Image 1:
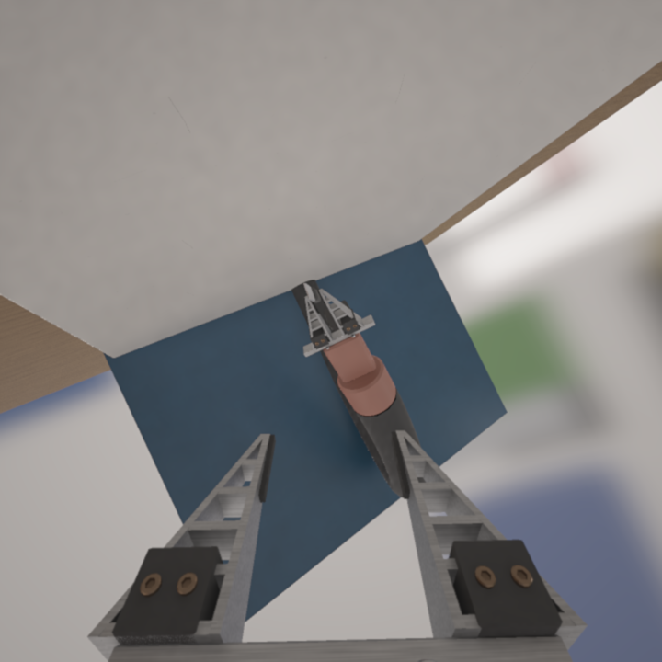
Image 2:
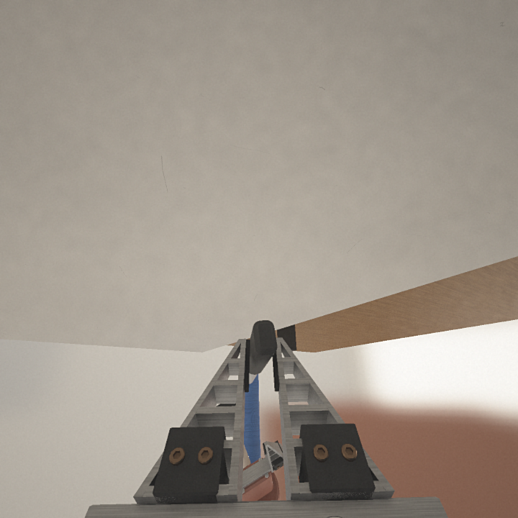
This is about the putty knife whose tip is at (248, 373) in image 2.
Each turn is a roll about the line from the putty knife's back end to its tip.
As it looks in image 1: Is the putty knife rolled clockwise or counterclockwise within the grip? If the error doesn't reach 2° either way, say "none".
Clockwise

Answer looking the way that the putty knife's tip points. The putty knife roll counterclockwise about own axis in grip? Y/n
Yes

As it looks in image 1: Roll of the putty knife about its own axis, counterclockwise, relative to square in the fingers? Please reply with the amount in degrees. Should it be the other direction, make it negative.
-6

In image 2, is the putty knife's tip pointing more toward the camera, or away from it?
Away
